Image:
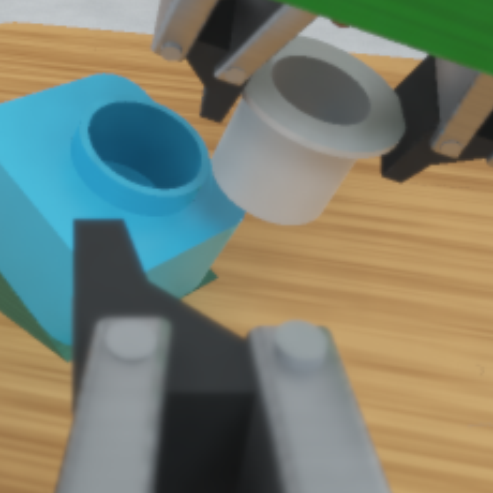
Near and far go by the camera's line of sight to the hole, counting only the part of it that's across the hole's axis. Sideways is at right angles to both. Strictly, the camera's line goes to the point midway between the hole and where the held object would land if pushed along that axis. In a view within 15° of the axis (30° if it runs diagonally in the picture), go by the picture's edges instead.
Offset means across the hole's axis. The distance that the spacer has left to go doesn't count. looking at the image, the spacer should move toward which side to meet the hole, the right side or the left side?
the left side
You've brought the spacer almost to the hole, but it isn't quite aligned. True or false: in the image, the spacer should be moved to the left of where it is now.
True
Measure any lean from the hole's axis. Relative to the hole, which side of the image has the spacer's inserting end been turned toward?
Right
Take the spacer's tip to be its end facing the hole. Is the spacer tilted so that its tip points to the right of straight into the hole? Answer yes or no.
yes
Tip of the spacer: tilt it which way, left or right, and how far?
3° to the left
